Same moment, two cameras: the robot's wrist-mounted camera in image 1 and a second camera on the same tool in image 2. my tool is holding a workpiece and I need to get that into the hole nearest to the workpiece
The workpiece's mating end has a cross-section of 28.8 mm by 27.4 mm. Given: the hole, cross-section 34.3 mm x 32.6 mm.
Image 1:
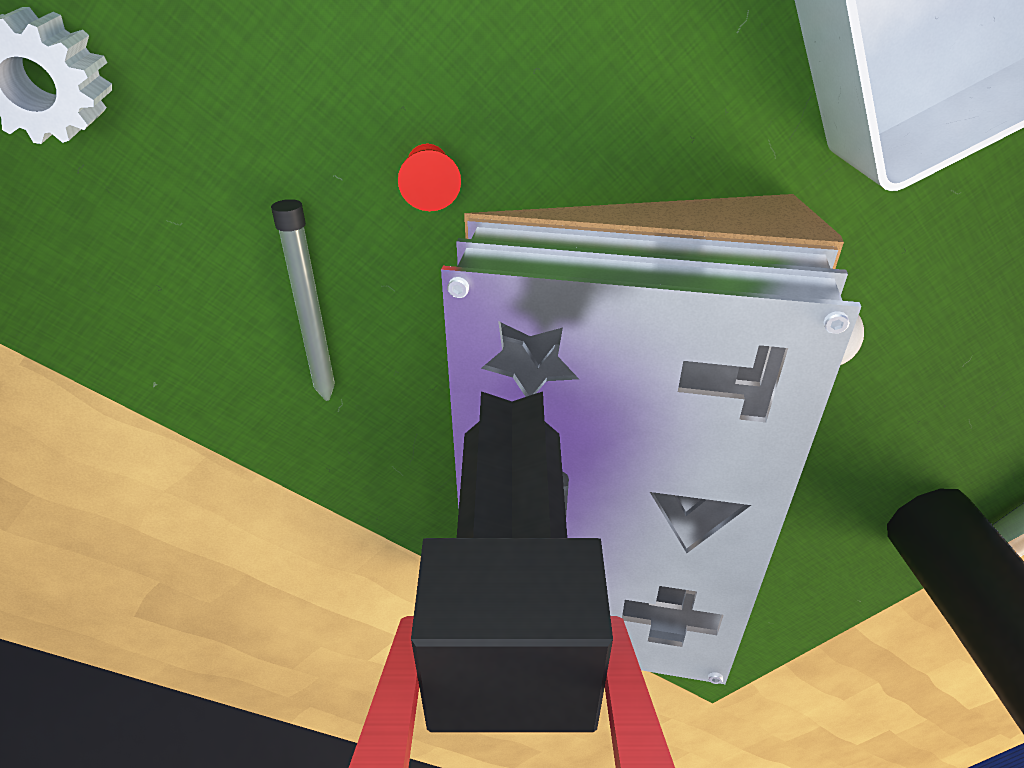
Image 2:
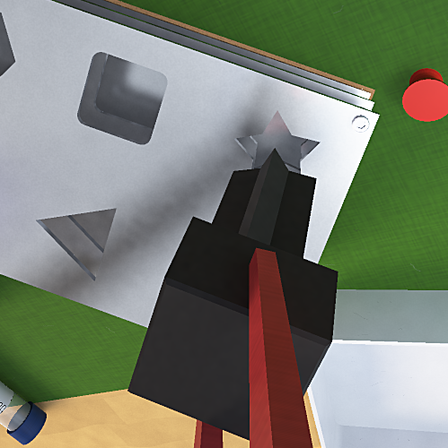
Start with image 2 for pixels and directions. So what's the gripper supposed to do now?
Swing the workpiece's back end 3.7° right and 9.9° closer to the camera, pivoting on its tip. Shift the workpiece 1.2 mm left. Then push it straight in.
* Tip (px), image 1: (512,421)
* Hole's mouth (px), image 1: (529,360)
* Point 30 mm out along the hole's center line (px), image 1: (513,417)
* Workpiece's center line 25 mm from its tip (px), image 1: (512,483)
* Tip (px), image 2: (274,185)
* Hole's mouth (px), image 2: (276,153)
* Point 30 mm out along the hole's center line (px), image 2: (271,181)
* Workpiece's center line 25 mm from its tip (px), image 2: (263,226)
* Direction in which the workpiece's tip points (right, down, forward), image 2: [0.20, -0.40, 0.89]
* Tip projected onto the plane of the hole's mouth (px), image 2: (279,154)
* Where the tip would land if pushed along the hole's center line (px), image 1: (529,357)
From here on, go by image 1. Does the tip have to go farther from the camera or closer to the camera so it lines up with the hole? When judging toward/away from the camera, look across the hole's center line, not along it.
Farther
